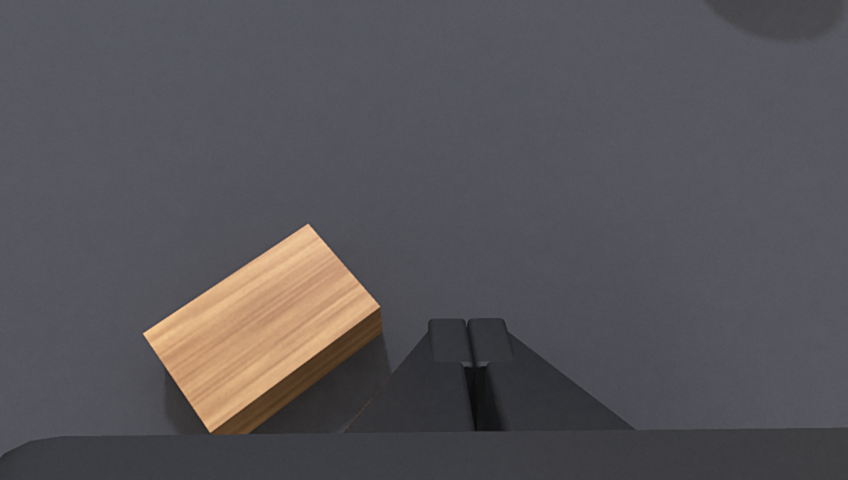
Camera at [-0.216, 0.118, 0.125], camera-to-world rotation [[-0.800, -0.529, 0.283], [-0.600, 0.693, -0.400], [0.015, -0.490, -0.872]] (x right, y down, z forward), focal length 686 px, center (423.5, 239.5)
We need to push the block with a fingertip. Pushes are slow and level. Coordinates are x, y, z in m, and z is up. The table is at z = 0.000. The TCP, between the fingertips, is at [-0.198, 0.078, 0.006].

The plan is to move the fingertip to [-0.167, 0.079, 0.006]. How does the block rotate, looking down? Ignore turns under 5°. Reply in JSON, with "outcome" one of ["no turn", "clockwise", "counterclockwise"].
{"outcome": "counterclockwise"}
